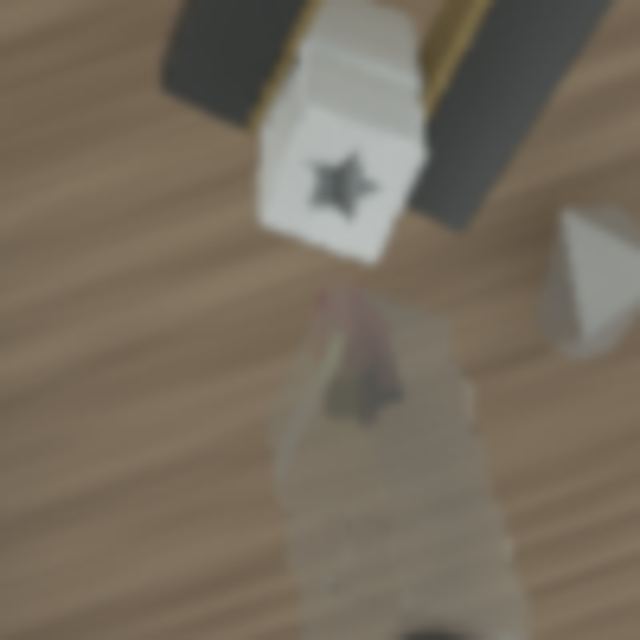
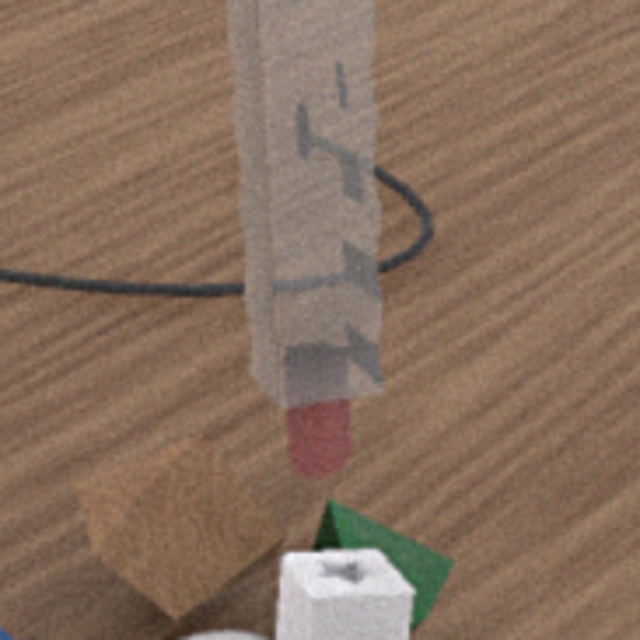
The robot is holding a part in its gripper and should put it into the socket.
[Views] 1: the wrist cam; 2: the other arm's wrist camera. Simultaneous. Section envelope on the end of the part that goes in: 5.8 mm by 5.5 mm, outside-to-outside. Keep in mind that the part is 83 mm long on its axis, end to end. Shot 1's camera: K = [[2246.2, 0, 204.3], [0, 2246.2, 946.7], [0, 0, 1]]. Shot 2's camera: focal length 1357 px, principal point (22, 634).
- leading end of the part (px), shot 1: (341, 305)
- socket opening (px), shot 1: (341, 188)
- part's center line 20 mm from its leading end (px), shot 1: (377, 469)
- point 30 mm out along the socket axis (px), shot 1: (347, 408)
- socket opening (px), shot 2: (346, 569)
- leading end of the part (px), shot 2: (318, 472)
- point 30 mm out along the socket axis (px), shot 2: (378, 240)
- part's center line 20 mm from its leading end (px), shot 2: (308, 257)
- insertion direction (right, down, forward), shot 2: [0.01, 0.90, 0.43]
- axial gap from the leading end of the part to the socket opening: 8.0 mm
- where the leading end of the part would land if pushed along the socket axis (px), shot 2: (311, 551)
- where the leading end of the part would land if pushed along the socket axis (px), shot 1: (340, 250)
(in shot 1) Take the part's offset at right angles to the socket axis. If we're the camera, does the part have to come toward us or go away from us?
toward us
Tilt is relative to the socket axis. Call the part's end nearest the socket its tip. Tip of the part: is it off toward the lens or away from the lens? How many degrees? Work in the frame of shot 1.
Toward the lens, 3°
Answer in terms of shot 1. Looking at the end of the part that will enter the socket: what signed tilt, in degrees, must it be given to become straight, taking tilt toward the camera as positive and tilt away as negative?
-3°
